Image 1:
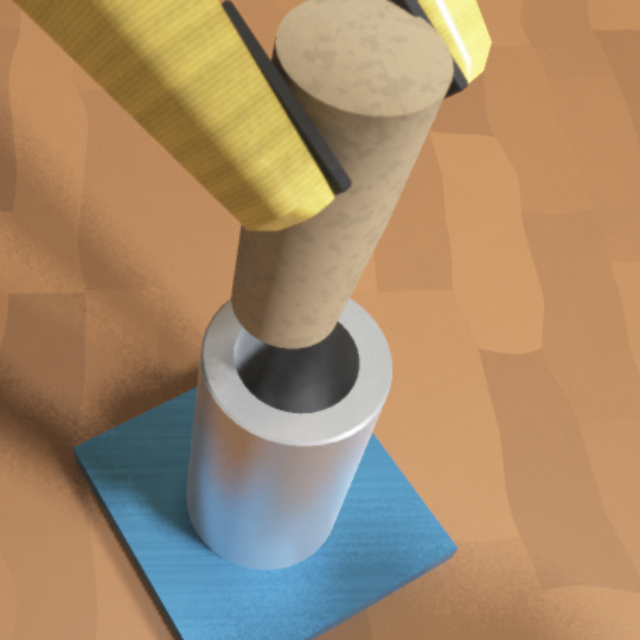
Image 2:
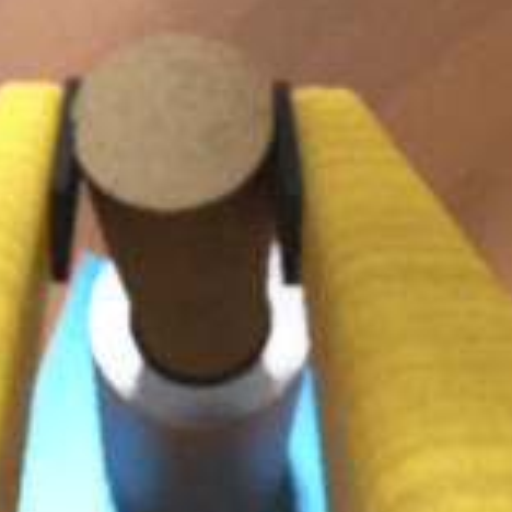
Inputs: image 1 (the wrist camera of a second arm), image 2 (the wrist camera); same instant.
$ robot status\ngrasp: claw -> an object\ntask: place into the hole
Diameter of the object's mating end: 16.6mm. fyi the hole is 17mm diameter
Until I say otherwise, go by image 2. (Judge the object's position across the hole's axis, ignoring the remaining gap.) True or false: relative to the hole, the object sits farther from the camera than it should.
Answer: False

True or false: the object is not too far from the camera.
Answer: True

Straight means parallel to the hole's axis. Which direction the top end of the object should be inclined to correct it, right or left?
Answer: It should be inclined to the right.
